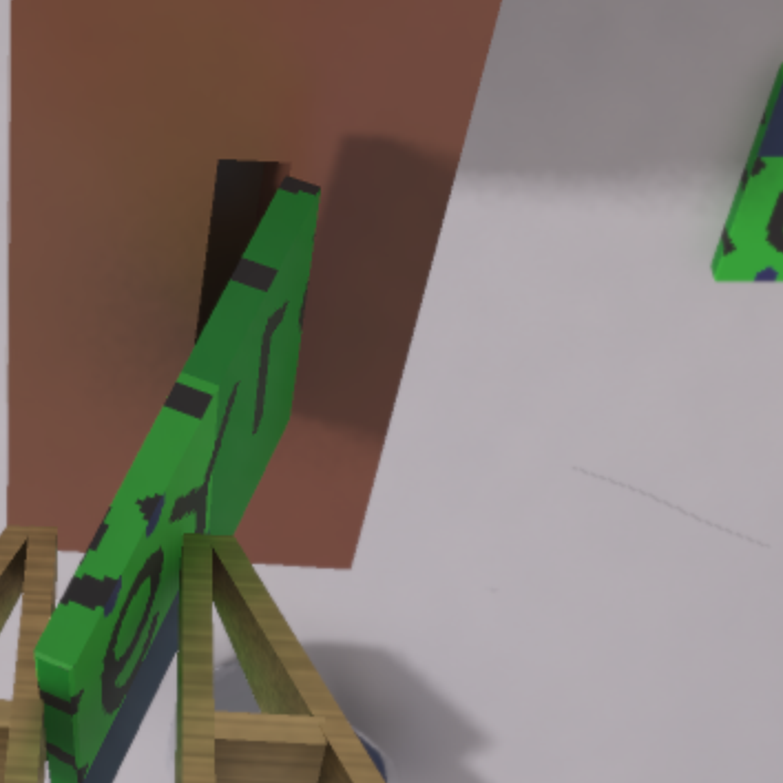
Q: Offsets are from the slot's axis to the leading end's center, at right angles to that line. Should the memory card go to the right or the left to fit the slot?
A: It should go to the left.
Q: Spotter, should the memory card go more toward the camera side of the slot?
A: No
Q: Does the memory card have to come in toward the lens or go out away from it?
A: out
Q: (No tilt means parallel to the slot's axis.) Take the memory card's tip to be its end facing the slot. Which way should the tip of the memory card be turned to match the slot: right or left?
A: Left
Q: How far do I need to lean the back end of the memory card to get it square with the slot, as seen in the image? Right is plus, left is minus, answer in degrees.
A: 23°
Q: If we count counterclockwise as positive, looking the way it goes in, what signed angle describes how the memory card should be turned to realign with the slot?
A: -2°
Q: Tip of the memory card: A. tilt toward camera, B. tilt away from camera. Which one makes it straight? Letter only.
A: B
